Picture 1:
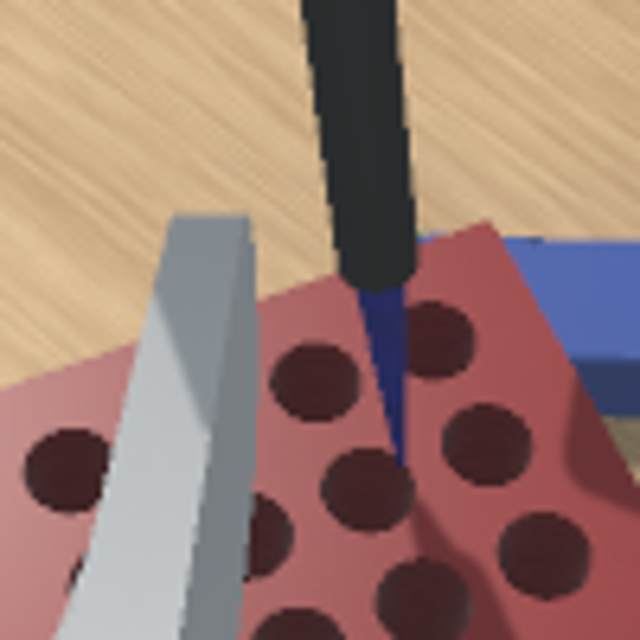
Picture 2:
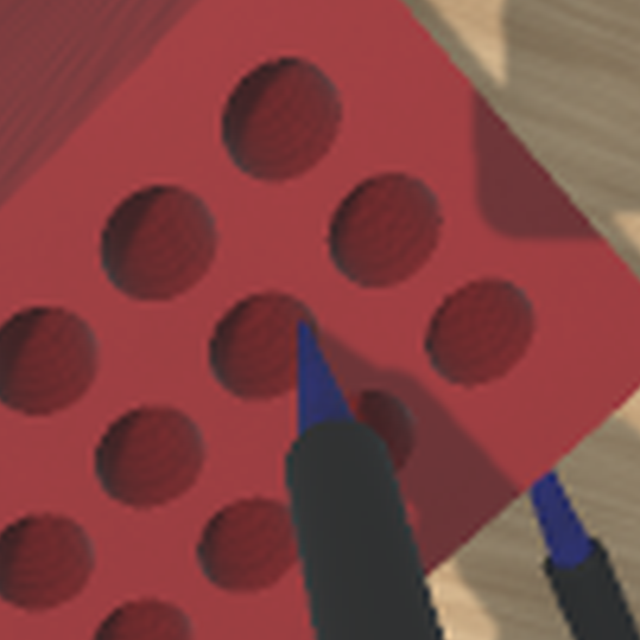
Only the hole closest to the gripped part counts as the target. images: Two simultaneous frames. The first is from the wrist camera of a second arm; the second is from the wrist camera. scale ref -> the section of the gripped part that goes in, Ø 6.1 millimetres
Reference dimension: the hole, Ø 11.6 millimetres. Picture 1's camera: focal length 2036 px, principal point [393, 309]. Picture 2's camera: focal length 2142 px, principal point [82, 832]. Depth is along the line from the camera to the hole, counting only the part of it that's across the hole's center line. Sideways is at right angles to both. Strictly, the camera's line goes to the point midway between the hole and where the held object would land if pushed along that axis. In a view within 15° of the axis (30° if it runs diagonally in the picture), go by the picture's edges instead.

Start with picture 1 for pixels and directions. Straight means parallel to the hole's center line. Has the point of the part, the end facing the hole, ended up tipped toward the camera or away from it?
Toward the camera
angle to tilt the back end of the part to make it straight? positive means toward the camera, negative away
+8.7°
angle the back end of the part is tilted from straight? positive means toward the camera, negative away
-8.7°
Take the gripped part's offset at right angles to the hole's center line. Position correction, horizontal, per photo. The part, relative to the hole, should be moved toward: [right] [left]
Left
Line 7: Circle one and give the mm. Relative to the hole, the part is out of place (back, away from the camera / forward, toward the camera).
Back, away from the camera, 3 mm
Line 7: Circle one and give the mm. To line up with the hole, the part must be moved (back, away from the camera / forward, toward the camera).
Forward, toward the camera, 3 mm
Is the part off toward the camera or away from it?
away
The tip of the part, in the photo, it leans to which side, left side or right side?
right
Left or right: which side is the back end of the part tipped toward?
Left
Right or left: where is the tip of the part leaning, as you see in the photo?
right
